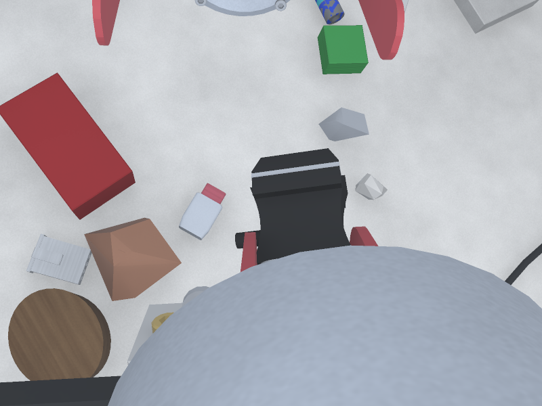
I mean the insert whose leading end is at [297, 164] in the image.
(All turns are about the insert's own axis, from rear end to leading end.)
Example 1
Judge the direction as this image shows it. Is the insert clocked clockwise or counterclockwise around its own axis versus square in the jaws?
Counterclockwise
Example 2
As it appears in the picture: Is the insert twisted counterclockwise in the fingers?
Yes
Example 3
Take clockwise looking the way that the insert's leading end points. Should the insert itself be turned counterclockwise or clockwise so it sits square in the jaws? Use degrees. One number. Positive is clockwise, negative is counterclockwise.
11
